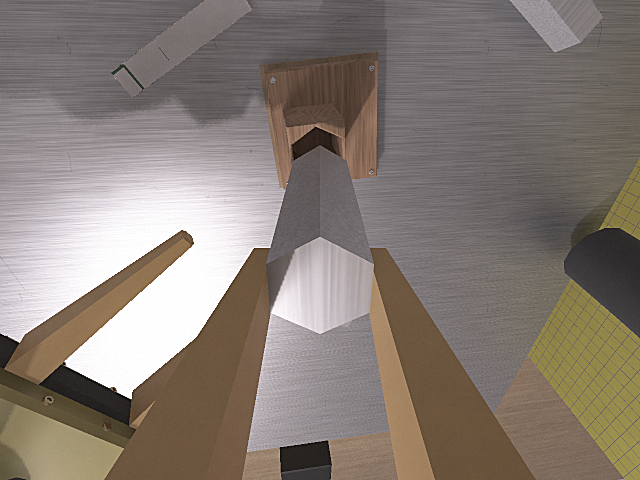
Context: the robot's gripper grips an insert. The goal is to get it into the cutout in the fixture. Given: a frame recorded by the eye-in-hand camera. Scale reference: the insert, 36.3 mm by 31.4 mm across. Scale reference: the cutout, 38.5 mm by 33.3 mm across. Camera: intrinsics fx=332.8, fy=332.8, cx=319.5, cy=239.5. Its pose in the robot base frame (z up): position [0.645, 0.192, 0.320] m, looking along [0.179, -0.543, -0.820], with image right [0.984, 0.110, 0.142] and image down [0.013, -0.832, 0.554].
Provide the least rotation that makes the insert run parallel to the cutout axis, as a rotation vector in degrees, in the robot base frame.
[5, 9, 0]
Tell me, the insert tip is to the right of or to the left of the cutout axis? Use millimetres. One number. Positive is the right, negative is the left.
-3.6
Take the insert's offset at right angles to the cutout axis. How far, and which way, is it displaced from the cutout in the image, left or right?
3.6 mm left
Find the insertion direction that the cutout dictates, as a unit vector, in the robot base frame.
[0.00, 0.00, -1.00]
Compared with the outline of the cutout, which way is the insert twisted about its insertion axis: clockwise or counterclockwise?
It's twisted clockwise.
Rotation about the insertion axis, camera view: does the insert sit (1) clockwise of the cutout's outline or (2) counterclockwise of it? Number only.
1
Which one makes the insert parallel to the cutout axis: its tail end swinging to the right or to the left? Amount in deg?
6° right
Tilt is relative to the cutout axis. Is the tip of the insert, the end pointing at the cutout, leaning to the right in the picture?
Yes
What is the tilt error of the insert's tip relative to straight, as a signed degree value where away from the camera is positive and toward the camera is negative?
+8°
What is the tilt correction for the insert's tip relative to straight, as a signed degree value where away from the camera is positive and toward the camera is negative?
-8°
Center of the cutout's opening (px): [318, 155]
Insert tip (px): [319, 175]
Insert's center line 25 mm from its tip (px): [319, 190]
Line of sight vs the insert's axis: 17°
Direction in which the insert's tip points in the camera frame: [0.00, -0.48, 0.88]
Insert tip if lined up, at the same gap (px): [325, 173]
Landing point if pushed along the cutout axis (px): [313, 158]
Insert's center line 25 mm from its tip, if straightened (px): [326, 194]
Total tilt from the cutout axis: 10°
